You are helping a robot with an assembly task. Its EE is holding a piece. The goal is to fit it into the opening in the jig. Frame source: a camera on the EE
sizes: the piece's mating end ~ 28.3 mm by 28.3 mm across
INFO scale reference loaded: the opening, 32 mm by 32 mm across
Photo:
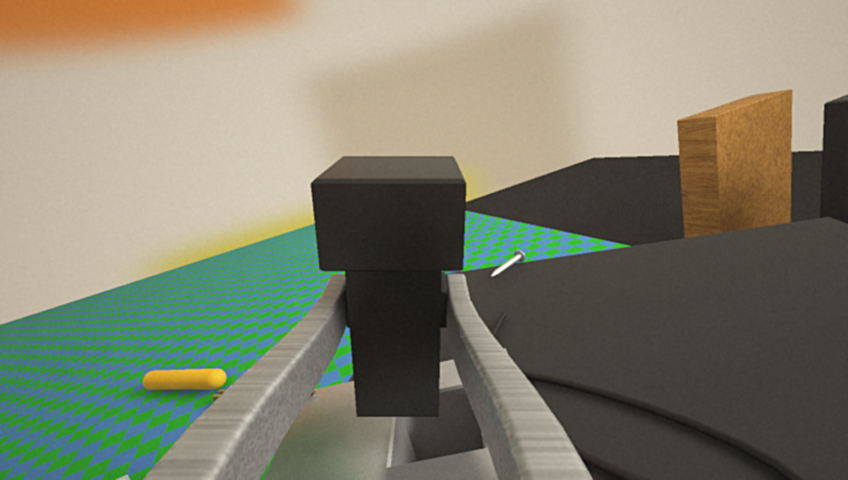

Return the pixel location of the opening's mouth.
(435, 420)
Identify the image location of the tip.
(400, 390)
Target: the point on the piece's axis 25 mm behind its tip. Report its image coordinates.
(398, 334)
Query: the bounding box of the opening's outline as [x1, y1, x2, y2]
[389, 383, 483, 464]
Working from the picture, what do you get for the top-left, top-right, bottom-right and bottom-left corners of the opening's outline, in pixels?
(397, 399), (472, 383), (483, 446), (389, 464)
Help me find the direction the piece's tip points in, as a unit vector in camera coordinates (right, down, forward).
[0.00, 0.93, 0.36]
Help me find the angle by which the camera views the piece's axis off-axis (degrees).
48
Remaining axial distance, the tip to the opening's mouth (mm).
11.9 mm
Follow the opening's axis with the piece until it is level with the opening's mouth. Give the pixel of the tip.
(408, 415)
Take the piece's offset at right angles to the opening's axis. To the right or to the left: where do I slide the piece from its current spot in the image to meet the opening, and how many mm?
To the right, 9.1 mm
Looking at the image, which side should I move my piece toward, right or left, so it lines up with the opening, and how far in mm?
Right, 9.1 mm
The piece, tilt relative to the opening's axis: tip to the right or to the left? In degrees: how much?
13° left
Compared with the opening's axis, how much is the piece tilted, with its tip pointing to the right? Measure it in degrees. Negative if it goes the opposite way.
-13
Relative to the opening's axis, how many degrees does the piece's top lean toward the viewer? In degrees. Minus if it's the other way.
8
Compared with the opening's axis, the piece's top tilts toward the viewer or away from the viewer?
toward
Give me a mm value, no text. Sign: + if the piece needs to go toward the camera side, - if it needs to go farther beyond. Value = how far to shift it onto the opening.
7.5
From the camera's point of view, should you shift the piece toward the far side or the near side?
The near side
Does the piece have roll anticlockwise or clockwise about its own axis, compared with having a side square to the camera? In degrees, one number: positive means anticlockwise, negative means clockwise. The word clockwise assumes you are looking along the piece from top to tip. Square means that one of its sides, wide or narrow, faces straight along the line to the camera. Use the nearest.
-4
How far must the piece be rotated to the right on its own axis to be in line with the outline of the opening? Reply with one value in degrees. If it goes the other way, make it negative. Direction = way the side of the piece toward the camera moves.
0
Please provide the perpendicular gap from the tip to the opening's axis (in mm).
11.8
